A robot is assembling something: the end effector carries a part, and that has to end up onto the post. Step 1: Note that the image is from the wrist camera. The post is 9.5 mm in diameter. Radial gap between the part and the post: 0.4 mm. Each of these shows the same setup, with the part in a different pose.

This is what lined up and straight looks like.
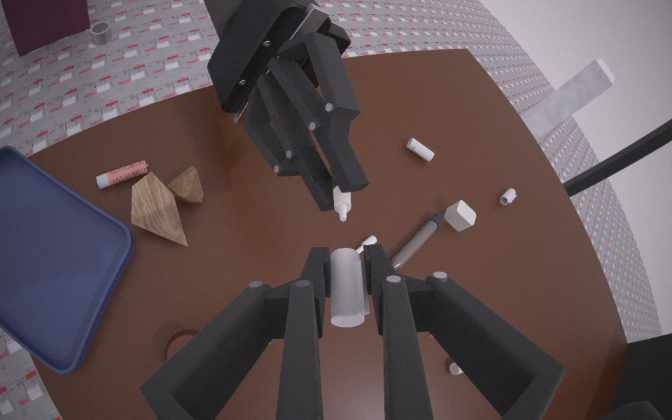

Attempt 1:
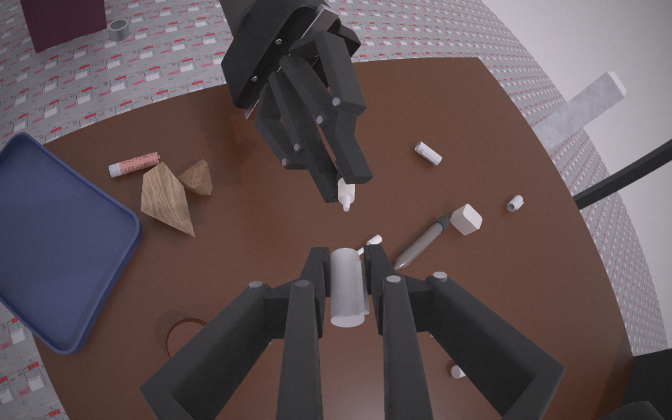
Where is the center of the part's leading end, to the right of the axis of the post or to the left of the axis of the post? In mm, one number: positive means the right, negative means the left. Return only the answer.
0
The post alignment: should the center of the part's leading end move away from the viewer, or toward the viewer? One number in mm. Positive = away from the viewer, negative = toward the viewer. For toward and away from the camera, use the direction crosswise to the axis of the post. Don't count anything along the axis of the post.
-2
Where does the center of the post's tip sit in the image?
(346, 209)

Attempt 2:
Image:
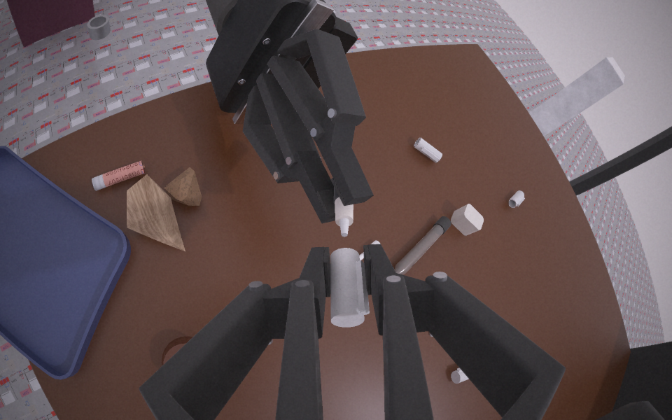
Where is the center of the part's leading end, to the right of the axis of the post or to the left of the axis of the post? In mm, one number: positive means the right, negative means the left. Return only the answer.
0
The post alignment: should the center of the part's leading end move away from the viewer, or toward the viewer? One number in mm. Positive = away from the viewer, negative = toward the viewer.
-2
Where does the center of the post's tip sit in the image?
(344, 234)

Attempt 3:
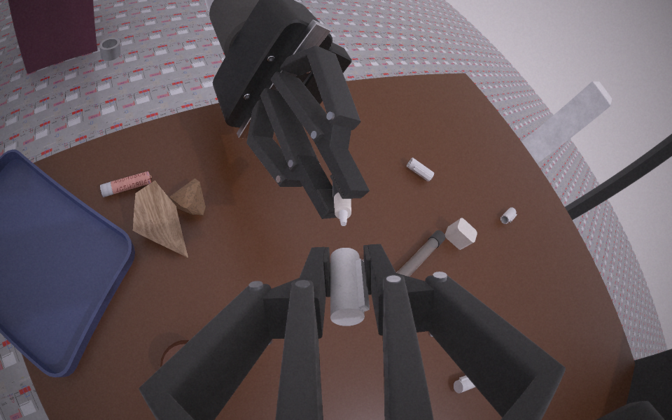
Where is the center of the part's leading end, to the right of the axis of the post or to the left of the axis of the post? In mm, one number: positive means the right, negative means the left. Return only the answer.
0
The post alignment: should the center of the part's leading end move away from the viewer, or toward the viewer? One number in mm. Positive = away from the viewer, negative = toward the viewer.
0
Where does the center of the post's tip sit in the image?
(343, 224)

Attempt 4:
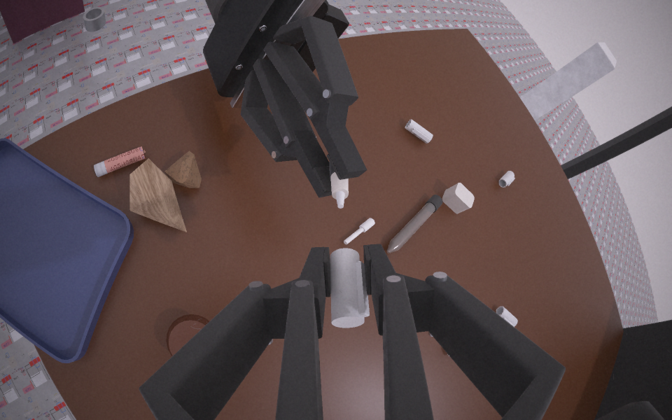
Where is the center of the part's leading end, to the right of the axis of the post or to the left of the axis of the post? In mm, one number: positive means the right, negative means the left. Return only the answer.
1
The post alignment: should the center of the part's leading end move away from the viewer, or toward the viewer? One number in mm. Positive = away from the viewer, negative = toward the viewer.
-2
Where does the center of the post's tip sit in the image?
(340, 206)

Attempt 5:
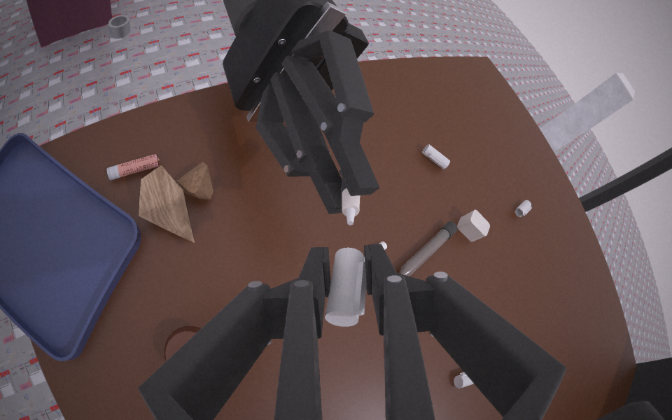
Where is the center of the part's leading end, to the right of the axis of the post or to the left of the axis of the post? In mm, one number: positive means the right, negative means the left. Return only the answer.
0
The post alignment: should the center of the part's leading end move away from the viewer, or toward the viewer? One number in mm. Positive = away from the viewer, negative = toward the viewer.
-2
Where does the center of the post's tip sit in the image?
(350, 223)

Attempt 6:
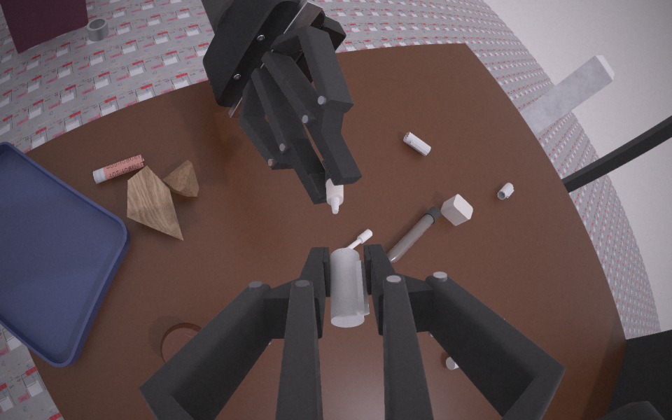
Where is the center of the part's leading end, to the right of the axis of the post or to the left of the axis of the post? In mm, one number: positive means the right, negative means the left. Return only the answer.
4
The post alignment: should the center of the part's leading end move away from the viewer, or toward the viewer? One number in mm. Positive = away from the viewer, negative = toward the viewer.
-2
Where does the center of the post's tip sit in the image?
(335, 212)

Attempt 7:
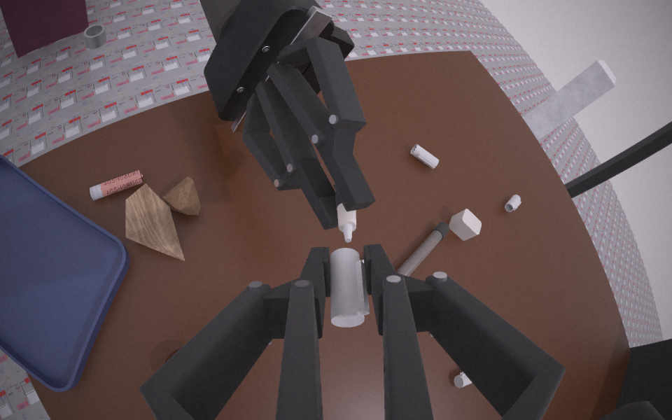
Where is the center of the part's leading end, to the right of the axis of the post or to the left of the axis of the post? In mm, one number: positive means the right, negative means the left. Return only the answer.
-2
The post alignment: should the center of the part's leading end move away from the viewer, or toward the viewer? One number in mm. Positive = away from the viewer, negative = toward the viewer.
0
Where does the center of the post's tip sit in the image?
(348, 240)
